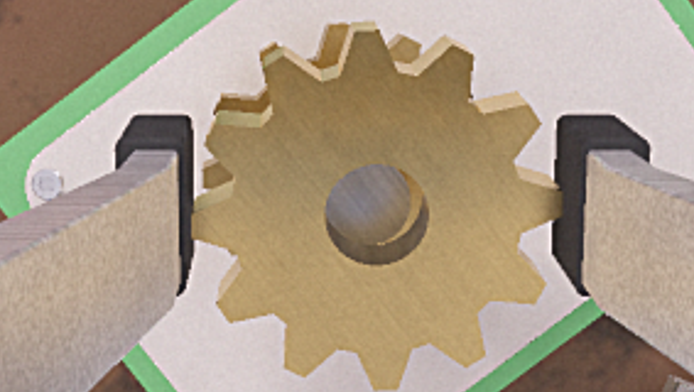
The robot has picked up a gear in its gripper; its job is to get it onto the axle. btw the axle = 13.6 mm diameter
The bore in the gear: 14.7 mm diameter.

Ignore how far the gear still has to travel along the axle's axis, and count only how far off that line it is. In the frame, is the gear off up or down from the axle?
up
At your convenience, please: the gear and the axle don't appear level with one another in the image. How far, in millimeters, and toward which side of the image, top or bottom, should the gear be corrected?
Toward the bottom, 2 mm
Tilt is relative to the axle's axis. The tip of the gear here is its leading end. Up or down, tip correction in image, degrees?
Down 5°
